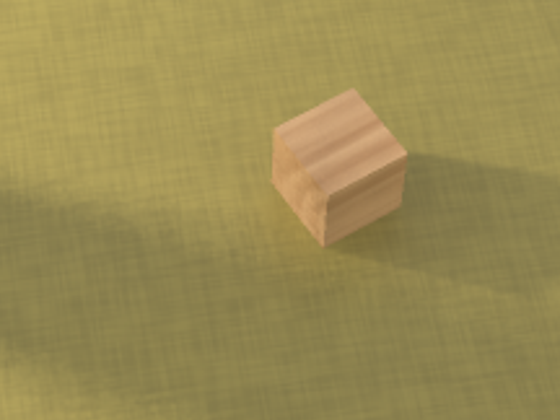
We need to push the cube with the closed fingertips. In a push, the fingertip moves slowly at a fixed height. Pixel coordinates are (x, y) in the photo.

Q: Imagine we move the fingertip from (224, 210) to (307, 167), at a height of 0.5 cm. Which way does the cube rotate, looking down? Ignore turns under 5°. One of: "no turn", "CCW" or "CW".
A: CW
